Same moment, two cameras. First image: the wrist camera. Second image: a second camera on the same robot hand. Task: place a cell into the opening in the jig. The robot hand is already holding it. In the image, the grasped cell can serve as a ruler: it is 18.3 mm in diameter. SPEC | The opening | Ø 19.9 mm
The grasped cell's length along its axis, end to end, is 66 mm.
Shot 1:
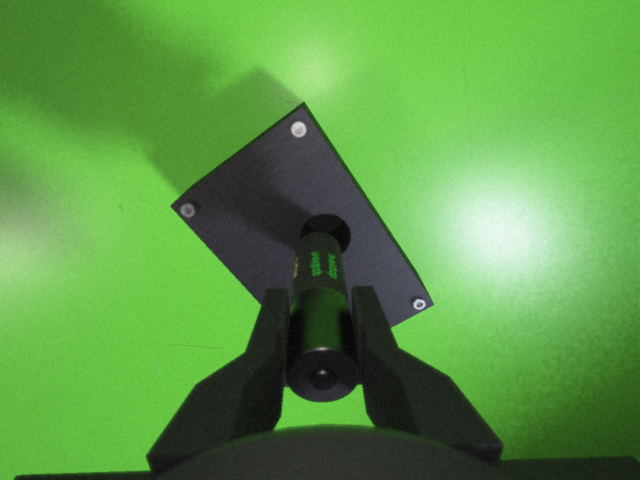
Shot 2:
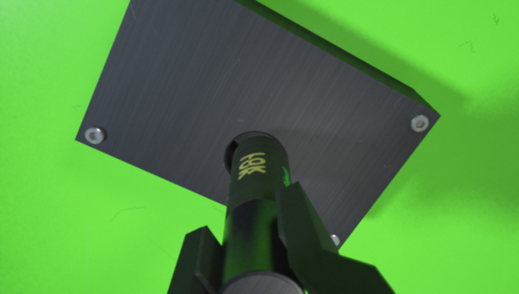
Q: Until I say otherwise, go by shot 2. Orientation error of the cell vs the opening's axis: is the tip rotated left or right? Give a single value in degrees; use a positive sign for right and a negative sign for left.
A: 1

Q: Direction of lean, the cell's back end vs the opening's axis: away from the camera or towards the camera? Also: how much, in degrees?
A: Towards, 1°

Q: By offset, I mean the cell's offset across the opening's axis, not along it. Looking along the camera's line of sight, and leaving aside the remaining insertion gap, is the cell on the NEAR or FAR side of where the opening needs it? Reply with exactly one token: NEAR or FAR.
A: NEAR
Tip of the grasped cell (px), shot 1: (317,251)
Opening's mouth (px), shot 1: (325,237)
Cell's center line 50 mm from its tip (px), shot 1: (321,335)
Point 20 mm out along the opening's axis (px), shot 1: (327,259)
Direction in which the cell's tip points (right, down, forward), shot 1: [-0.02, -0.45, 0.89]
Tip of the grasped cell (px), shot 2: (260,160)
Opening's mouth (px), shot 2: (254,159)
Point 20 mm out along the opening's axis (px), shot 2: (255,188)
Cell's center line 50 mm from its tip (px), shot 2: (260,258)
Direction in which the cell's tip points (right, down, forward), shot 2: [0.00, -0.42, 0.91]
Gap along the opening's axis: 8.5 mm
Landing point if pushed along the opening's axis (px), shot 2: (260,149)
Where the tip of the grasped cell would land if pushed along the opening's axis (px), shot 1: (317,242)

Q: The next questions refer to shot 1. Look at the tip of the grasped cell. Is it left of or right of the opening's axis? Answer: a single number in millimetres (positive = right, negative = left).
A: -3.5

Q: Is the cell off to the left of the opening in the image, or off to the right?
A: It's off to the left.
